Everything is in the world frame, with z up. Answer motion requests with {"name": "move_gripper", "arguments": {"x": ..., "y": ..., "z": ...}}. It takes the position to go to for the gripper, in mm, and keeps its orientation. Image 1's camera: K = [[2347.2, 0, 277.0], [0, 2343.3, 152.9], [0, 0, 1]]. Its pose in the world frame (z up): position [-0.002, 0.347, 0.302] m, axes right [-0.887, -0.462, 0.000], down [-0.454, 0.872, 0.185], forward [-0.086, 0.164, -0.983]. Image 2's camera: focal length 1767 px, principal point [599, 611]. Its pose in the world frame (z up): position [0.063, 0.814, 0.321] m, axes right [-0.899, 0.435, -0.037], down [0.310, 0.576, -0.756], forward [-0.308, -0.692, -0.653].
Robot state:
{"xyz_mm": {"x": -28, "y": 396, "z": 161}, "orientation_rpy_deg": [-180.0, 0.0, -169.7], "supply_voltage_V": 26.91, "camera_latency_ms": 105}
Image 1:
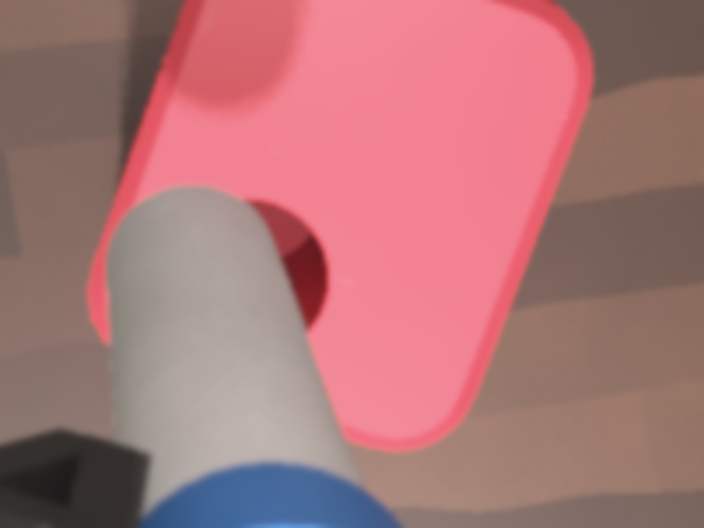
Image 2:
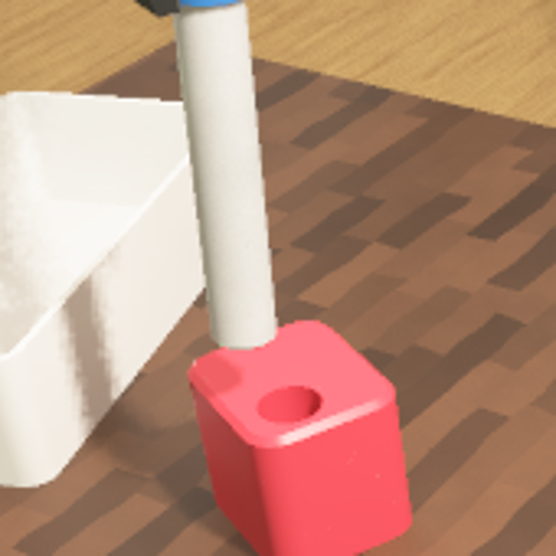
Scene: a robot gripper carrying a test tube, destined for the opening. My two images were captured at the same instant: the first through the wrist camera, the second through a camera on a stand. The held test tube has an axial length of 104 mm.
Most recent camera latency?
105 ms
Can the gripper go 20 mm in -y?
{"name": "move_gripper", "arguments": {"x": -28, "y": 376, "z": 161}}
